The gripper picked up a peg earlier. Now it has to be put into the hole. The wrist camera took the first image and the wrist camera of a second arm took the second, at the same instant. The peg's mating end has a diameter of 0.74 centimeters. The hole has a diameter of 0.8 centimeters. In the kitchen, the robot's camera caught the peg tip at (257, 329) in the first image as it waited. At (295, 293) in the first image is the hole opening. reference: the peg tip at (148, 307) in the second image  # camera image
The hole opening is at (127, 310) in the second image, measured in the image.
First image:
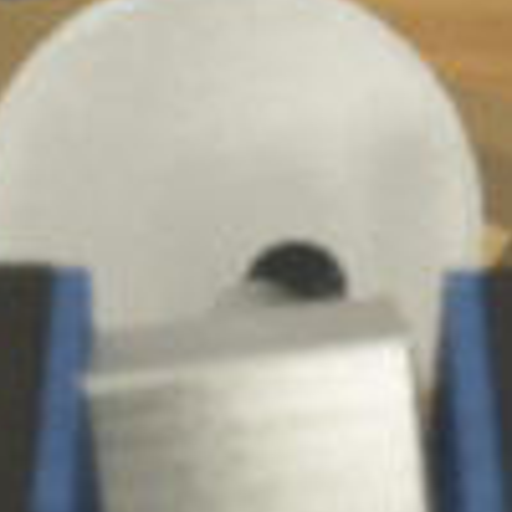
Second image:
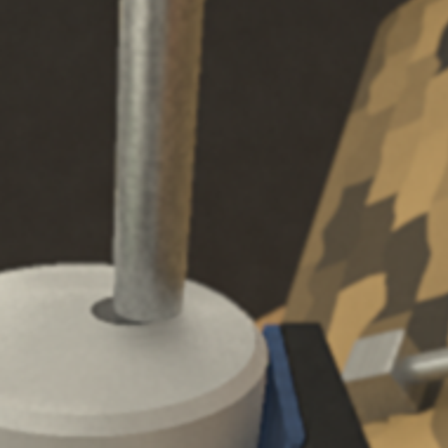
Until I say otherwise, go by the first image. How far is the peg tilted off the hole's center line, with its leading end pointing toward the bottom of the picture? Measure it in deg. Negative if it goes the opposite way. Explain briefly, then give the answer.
Leading end at (257, 329)
50 mm back along its center line: (263, 486)
If it were straight, that would be at (263, 486)
The difference has a component of 0.0 px toward the top of the picture
At about 19.25 px/mm, that's 0.0 / 19.25 = 0.0 mm
Its tail end leans asin(0.0 / 50) = 0° that way
So: 0
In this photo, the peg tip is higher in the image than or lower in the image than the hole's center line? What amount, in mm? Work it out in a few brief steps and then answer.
Leading end at (257, 329), hole at (295, 293)
Gap along the axis ≈ 1.8 mm
Pushed straight in, it lands at (256, 325)
Its miss has a component of 32.0 px toward the bottom of the picture
Scale that way ≈ 13.34 px/mm
Offset = 32.0 / 13.34 = 2.4 mm
So: Lower, 2.4 mm
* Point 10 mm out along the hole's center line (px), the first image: (298, 314)
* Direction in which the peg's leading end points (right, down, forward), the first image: [-0.01, -0.24, 0.97]
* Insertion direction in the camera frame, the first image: [-0.01, -0.24, 0.97]
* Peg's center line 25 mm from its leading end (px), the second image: (159, 57)
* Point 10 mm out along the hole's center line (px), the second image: (129, 221)
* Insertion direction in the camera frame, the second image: [0.00, 0.86, 0.52]
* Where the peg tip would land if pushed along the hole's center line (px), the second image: (147, 322)
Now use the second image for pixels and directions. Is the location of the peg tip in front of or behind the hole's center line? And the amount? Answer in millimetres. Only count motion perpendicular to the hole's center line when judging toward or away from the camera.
In front, 3.0 mm
